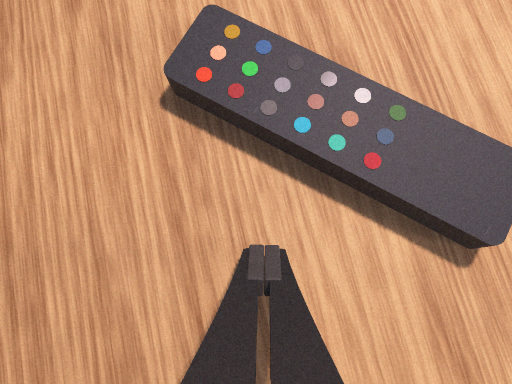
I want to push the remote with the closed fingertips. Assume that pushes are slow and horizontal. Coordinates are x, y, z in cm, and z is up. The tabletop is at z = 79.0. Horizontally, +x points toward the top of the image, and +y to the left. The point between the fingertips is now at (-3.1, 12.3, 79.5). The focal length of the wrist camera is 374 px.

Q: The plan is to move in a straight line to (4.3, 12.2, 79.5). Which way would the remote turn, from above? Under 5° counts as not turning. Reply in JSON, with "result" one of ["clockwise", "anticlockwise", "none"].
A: {"result": "clockwise"}

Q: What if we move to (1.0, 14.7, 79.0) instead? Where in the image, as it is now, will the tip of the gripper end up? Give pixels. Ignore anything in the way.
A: (211, 162)

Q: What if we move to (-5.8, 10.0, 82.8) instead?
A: (338, 334)

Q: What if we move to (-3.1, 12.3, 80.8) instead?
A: (264, 250)

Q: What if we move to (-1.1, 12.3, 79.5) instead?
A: (264, 206)
